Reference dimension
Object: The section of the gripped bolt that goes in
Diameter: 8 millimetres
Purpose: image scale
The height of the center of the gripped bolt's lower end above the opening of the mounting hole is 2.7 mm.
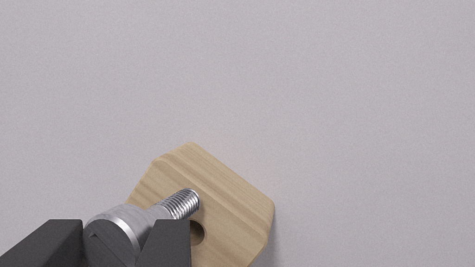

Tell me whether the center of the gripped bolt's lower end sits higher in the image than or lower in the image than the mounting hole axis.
higher
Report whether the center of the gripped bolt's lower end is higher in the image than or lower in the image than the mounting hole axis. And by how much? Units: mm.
higher, 11.8 mm
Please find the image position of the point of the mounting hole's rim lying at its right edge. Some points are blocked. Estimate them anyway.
[203, 235]
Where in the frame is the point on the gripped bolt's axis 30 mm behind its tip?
[115, 246]
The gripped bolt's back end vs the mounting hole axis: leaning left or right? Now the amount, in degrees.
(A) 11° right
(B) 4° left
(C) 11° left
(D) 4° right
C
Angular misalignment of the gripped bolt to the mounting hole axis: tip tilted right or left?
right
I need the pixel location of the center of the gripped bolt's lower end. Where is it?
[189, 200]
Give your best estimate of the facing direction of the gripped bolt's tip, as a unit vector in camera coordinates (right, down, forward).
[0.37, -0.13, 0.92]
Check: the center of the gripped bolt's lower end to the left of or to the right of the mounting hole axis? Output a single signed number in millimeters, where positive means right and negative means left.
1.0
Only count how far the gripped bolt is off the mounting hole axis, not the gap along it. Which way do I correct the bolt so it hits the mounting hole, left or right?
left
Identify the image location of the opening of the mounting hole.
[190, 234]
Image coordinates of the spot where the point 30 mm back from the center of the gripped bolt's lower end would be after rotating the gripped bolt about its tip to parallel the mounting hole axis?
[139, 252]
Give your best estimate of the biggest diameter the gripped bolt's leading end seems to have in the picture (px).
27 px
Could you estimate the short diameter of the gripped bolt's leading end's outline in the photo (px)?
22 px
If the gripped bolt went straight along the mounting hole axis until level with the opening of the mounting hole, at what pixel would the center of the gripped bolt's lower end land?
[192, 197]
